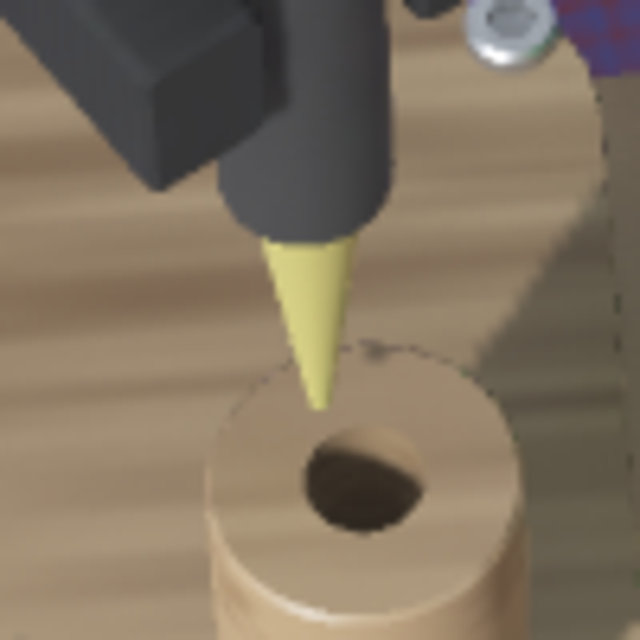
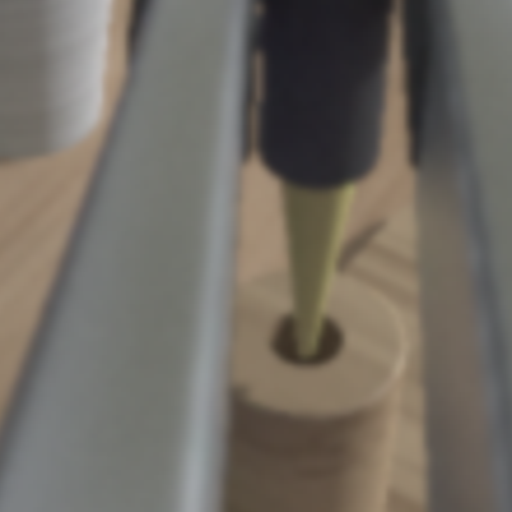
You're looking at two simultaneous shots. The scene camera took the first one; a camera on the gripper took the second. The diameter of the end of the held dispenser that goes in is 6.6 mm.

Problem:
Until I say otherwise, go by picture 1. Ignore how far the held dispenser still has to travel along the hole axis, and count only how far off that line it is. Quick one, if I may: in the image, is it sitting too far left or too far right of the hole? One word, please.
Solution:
left

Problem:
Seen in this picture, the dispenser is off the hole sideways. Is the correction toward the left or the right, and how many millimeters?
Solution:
Toward the right, 2.3 mm

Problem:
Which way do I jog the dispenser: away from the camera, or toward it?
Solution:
toward

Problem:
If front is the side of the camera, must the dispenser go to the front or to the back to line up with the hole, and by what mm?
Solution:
To the front, 3.7 mm.
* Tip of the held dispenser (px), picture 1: (321, 399)
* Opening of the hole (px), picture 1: (365, 479)
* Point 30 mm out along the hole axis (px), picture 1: (349, 203)
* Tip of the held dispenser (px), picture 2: (305, 351)
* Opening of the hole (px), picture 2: (305, 338)
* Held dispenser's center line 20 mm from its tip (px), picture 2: (316, 190)
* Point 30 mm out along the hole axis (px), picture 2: (321, 90)
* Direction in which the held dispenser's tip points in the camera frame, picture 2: [-0.02, 0.80, 0.60]
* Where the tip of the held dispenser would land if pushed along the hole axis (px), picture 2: (304, 374)
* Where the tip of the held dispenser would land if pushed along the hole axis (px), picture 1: (322, 426)
